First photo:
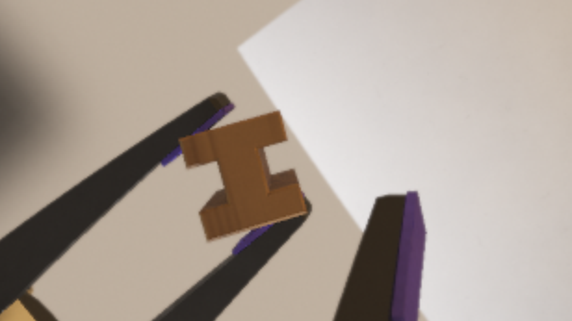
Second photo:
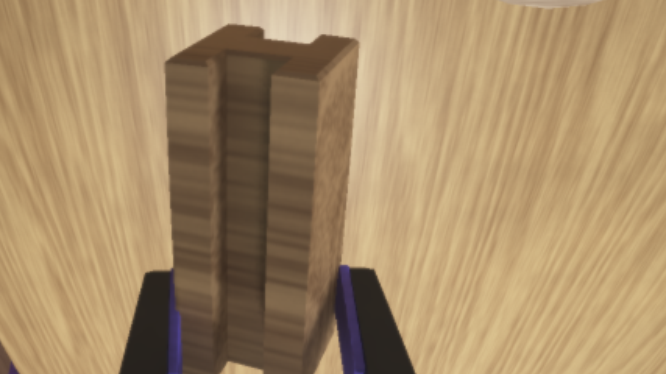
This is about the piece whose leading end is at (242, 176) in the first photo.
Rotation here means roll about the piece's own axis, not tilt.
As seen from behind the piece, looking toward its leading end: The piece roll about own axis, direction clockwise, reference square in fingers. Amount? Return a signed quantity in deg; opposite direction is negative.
-24
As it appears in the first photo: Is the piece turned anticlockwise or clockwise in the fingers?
clockwise
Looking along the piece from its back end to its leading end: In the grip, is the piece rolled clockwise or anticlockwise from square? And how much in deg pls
24° anticlockwise
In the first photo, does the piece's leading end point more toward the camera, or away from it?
toward
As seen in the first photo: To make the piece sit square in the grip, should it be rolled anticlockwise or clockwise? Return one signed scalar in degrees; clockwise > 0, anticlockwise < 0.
-24
